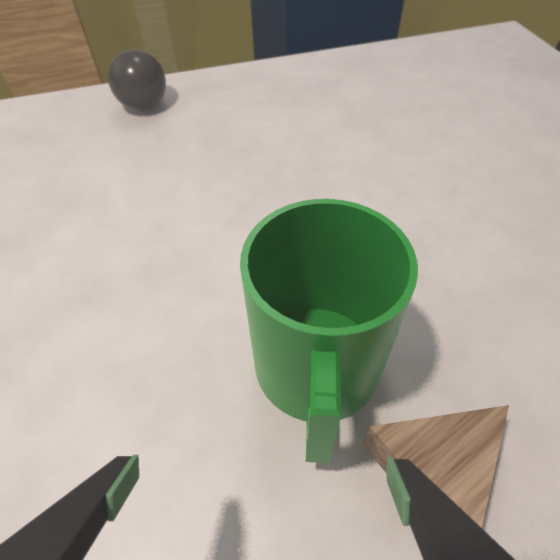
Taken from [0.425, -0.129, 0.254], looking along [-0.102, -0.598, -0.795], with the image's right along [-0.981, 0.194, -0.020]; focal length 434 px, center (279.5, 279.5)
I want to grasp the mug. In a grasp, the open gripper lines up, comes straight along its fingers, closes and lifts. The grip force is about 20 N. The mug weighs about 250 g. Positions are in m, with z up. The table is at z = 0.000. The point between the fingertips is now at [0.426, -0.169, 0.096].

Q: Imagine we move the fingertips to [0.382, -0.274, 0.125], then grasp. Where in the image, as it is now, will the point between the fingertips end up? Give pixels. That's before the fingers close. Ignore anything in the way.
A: [316, 186]

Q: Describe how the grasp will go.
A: The fingers miss it, and close on air.
